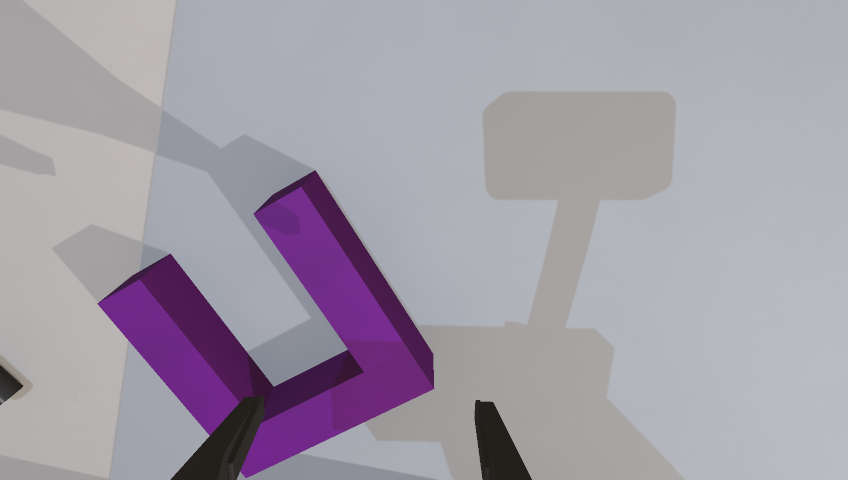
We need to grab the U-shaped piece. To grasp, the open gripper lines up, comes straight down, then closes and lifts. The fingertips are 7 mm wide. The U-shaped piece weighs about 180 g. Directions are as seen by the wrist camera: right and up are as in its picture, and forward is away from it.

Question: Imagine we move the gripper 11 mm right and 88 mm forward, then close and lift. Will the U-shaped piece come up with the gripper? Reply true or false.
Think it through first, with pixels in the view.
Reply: Open fingertips: [341, 347] and [480, 350]
Their height above the table: 18 mm
Way in: clear.
The fingers overlap it by 12 mm from their tips.
Width at the pads: 31 mm
Once gripped, the pads press on it about 20° from head-on.
Weight: about 180 g
Center of mass: [290, 345], 47 mm horizontally from the middle of where it's gripped
The pads can hold that.
Answer: true

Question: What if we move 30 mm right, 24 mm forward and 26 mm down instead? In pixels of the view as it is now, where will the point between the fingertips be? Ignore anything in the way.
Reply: [462, 458]

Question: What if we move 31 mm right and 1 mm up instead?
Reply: [470, 403]

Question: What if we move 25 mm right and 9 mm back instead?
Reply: [451, 416]

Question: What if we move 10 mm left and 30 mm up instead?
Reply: [336, 309]

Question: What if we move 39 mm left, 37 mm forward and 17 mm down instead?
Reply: [275, 421]

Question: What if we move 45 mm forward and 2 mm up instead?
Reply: [381, 365]

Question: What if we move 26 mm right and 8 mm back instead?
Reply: [455, 414]
